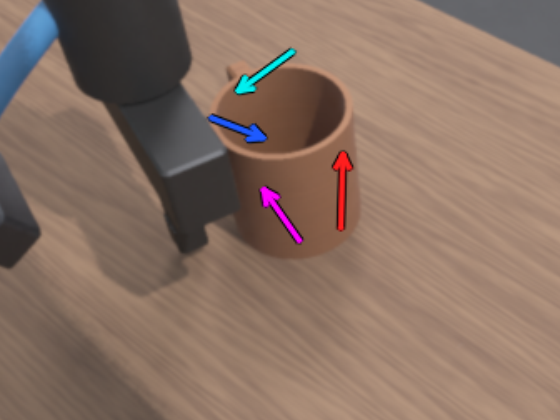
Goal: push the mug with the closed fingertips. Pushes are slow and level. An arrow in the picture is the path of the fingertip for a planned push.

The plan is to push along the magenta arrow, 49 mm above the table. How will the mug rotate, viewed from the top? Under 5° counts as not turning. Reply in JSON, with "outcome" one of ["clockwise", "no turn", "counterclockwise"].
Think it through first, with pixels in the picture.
The push goes from (299, 240) to (263, 189).
In the picture, it goes mostly up.
The center of mass is at (286, 164). Projected to the push's height, it's at (283, 146).
The push's line passes left of the center of mass.
Pushing up, left of the center of mass, turns it clockwise.
Answer: {"outcome": "clockwise"}
